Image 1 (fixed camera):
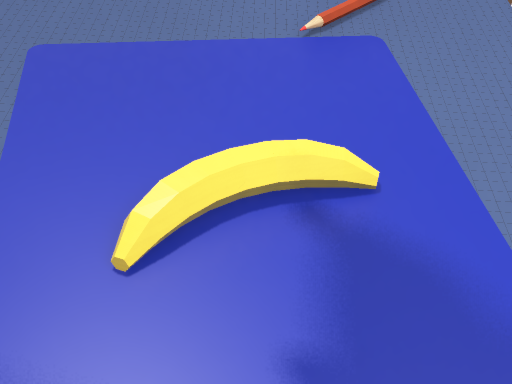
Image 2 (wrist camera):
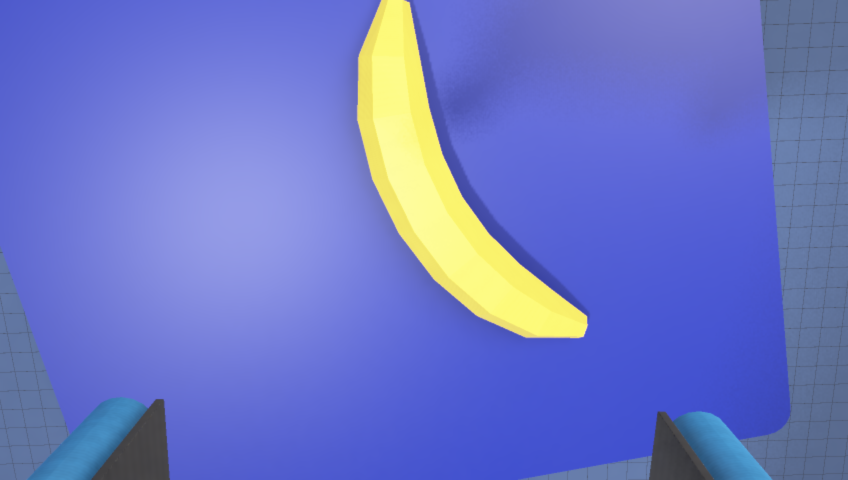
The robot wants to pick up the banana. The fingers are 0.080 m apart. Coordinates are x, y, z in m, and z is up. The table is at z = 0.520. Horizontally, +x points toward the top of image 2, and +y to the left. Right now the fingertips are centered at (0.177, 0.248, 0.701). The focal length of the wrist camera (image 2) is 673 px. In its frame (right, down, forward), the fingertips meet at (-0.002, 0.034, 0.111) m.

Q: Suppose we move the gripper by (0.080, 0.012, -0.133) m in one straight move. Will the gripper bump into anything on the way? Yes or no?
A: No
